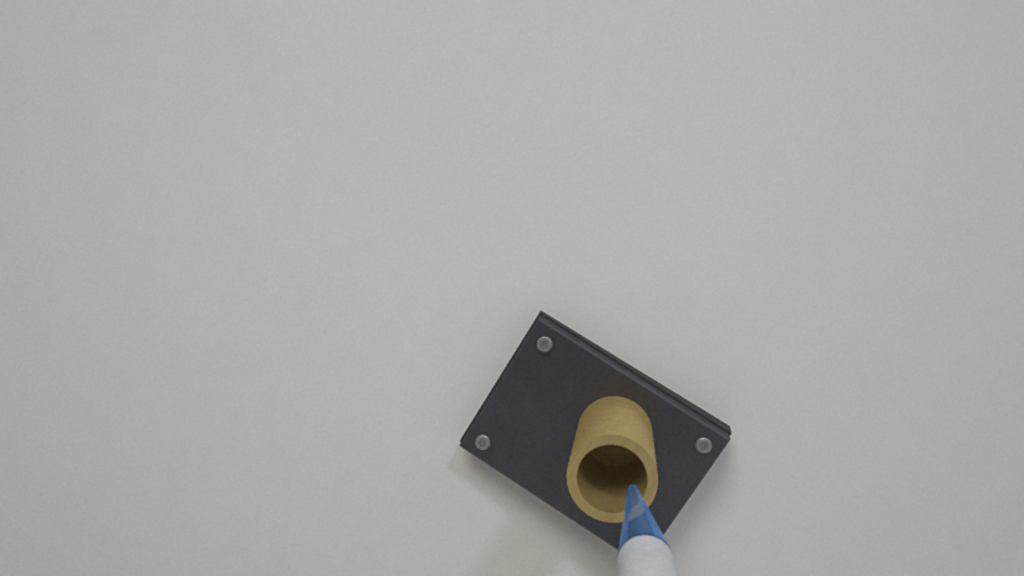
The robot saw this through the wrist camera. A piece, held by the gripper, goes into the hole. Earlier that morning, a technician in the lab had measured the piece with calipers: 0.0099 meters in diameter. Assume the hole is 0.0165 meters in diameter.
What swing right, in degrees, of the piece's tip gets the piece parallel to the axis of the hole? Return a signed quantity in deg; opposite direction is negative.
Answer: +3
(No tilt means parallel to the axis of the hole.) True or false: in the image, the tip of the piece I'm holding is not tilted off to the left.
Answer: False
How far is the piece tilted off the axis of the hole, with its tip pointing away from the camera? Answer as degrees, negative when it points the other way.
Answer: -1
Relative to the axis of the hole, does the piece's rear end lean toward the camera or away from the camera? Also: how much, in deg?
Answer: Away, 1 degree
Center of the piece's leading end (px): [632, 488]
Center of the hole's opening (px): [611, 478]
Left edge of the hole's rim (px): [576, 476]
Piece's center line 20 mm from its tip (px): [639, 527]
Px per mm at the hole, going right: 4.3
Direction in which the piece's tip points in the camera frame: [0.10, -0.12, 0.99]
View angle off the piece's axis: 22 degrees
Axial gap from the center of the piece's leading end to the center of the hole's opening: 5.4 mm
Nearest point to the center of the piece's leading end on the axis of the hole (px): [611, 487]
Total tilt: 4 degrees
